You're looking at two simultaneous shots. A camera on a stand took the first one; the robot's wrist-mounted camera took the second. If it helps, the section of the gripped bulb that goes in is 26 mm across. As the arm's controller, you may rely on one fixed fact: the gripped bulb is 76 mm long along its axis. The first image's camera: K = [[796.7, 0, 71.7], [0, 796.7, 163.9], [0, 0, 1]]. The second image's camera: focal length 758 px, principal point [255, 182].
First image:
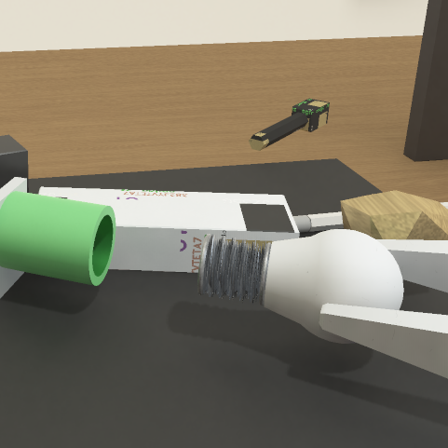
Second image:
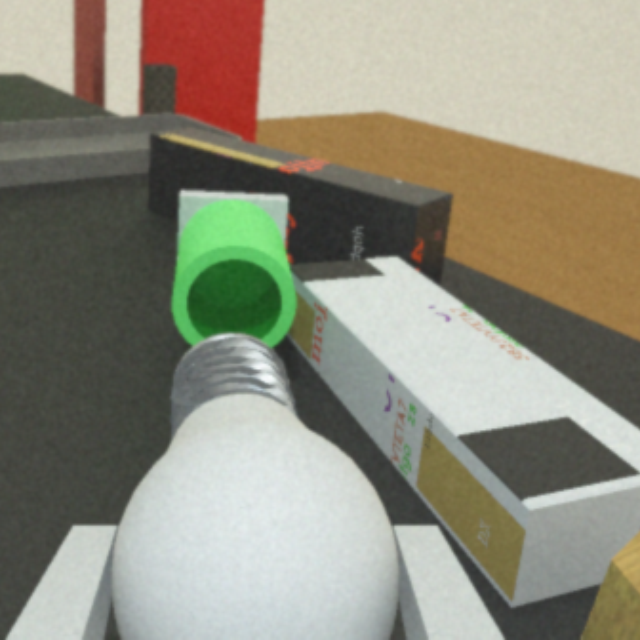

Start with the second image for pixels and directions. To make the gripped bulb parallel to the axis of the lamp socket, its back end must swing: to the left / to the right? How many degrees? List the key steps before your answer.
Leading end at [229, 382]
50 mm back along its center line: [252, 548]
If it were straight, that would be at [234, 547]
The difference has a component of 17.9 px to the right
At about 6.3 px/mm, that's 17.9 / 6.3 = 2.8 mm
Its back end leans asin(2.8 / 50) = 3° that way, so its leading end points to the left
Answer: Left, 3 degrees
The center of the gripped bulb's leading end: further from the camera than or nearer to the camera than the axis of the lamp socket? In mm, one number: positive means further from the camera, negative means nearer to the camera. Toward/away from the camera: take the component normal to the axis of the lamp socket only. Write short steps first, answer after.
The second image: leading end at [229, 382], lamp socket at [234, 304]
The first image: leading end at [202, 264], lamp socket at [102, 245]
Let g be the gap along the axis, d the offset away from the second image's camera, and s the offset to the right in the second image
s ≈ -2.2 mm
In the second image it looks 17.1 mm out along the axis: 0.42 g + 0.91 d + 0.01 s = 17.1
In the first image it looks 41.0 mm out along the axis: 0.96 g + 0.16 d + 0.24 s = 41.0
Solving: g = 43.5 mm, d = -1.2 mm
Answer: -1.2
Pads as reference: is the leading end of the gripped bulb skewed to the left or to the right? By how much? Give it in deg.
Left, 6 degrees
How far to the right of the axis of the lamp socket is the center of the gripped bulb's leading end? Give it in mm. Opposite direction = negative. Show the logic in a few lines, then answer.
Leading end at [229, 382], lamp socket at [234, 304]
Gap along the axis ≈ 43.6 mm
Pushed straight in, it lands at [226, 300]
Its miss has a component of 7.9 px to the left
Scale that way ≈ 3.6 px/mm
Offset = 7.9 / 3.6 = 2.2 mm
Answer: -2.2
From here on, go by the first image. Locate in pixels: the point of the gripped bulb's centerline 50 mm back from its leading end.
[331, 284]
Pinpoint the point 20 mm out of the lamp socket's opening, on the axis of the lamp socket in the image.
[148, 253]
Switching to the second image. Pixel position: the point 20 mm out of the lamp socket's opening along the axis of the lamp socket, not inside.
[236, 337]
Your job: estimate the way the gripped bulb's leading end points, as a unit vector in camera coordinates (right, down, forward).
[-0.11, -0.27, 0.96]
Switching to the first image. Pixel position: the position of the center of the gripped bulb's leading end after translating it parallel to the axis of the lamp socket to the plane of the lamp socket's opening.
[101, 246]
